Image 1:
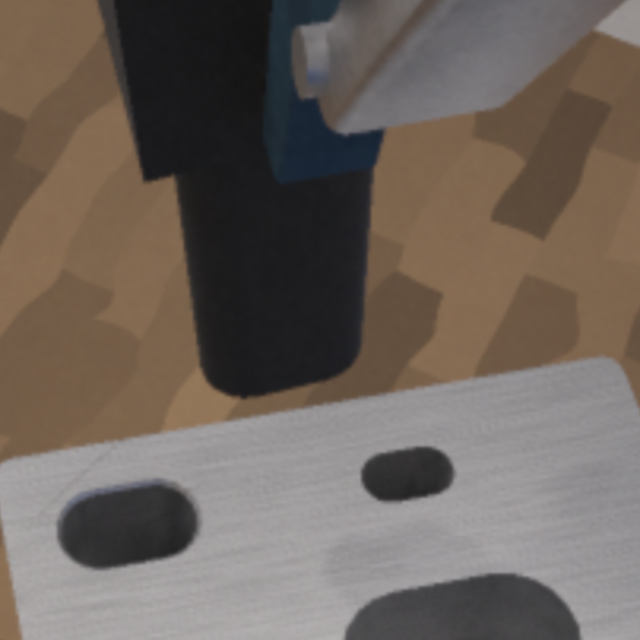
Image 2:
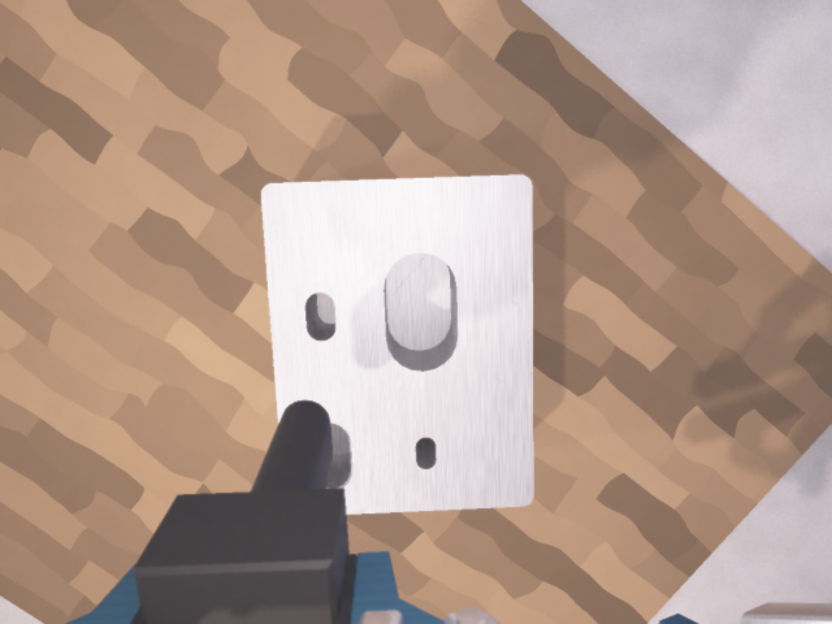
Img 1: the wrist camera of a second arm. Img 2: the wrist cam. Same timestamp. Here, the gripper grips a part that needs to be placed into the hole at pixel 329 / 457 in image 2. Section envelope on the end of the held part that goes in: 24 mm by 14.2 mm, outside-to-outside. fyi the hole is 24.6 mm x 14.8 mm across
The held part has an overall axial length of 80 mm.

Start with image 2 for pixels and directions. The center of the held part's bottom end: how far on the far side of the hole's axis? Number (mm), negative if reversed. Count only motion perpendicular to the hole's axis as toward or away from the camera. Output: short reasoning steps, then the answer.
Image 2: tip at (307, 437), hole at (329, 457)
Image 1: tip at (280, 349), hole at (129, 523)
Let g be the gap along the axis, d the offset away from image 2's camera, and s the offset to the right in image 2
s ≈ -8.6 mm
In image 2 it looks -3.8 mm out along the axis: 0.38 g + 0.92 d + 0.04 s = -3.8
In image 1 it looks 24.6 mm out along the axis: 0.48 g + 0.17 d - 0.86 s = 24.6
Solving: g = 43.5 mm, d = -21.7 mm
So: -21.7
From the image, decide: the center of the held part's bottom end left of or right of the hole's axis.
left
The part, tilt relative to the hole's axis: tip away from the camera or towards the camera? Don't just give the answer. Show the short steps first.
Tip at (307, 437)
50 mm back along its center line: (274, 543)
If it were straight, that would be at (275, 519)
The difference has a component of 24.4 px away from the camera
At about 4.29 px/mm, that's 24.4 / 4.29 = 5.7 mm
Its back end leans asin(5.7 / 50) = 7° that way, so its tip points towards the camera
So: towards
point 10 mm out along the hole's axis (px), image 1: (128, 495)
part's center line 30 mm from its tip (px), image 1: (275, 201)
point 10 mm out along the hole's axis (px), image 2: (326, 468)
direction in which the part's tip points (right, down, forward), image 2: [-0.02, -0.29, 0.96]
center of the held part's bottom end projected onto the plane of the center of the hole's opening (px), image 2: (324, 394)
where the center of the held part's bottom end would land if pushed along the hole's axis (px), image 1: (256, 498)
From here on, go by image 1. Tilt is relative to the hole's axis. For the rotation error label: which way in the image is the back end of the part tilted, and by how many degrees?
Left, 7°
